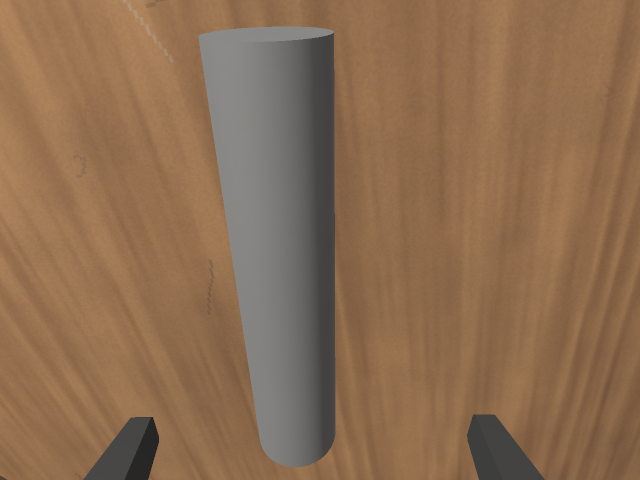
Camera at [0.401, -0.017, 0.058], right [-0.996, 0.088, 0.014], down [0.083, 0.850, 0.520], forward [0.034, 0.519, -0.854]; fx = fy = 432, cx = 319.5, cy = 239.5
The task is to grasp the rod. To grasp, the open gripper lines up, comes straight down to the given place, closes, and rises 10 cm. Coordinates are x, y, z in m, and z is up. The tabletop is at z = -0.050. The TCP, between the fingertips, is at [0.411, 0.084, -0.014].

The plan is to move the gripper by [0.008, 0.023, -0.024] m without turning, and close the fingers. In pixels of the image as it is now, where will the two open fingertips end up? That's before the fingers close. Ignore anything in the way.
[175, 407] and [419, 406]

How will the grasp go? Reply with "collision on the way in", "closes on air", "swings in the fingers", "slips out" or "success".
success

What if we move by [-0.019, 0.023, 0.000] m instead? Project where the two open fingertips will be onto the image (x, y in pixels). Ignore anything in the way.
[243, 472] and [528, 469]

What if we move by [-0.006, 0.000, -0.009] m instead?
[185, 398] and [480, 396]

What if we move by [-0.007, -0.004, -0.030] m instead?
[203, 333] and [462, 332]
